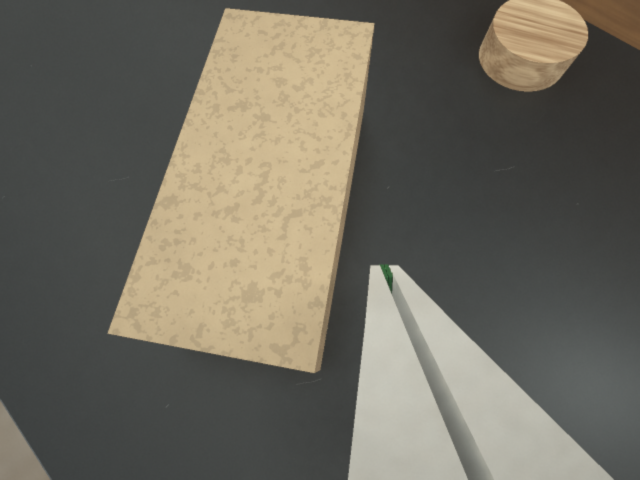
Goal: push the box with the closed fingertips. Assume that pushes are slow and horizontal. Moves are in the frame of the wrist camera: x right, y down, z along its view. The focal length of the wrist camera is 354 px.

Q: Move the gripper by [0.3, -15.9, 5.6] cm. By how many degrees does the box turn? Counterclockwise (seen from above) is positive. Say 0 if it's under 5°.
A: 0

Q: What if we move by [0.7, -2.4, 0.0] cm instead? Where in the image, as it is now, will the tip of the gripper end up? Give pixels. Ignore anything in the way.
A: [398, 224]

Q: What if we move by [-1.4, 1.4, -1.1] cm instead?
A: [356, 306]

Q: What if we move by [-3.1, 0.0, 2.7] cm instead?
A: [319, 269]
